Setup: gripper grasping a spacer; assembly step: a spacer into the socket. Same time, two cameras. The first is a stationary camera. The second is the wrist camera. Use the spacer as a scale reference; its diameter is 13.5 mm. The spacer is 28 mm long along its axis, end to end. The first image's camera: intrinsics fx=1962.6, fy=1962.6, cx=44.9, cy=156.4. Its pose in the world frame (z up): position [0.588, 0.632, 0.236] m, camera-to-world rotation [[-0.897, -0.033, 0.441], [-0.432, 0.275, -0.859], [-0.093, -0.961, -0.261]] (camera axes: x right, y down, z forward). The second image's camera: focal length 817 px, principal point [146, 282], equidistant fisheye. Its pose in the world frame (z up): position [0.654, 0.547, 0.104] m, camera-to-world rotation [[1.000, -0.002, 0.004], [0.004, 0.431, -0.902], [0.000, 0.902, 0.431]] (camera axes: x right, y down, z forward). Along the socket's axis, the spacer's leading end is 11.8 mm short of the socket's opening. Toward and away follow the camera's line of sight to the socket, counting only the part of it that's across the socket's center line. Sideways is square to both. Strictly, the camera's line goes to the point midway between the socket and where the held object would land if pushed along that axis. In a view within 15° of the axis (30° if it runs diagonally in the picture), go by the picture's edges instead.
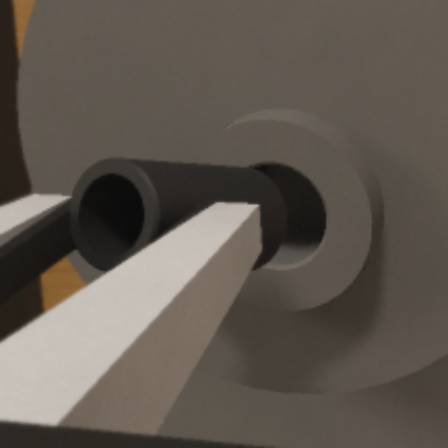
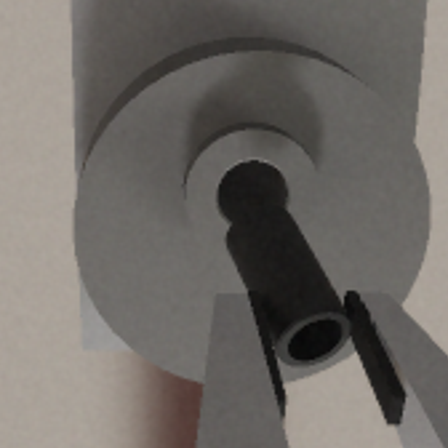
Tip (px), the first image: [242, 219]
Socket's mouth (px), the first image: [274, 216]
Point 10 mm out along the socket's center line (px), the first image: [248, 239]
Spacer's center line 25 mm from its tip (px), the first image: [124, 215]
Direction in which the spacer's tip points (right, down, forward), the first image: [0.64, 0.04, 0.77]
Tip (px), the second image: [260, 233]
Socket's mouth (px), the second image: [252, 195]
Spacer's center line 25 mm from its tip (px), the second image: [310, 329]
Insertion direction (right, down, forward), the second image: [0.00, -0.43, 0.90]
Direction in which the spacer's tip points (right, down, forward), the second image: [-0.23, -0.67, 0.70]
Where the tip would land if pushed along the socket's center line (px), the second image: [252, 211]
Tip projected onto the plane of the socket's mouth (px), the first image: [272, 192]
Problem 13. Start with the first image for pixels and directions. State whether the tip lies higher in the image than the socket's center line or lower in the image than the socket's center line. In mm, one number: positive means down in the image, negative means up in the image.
-3
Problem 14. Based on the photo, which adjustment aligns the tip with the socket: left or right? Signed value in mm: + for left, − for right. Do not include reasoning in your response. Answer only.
0
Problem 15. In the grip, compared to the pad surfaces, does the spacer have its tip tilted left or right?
Right
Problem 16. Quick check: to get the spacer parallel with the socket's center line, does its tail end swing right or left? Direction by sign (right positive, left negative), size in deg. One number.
15
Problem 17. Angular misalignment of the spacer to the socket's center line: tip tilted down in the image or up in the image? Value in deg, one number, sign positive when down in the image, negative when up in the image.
16
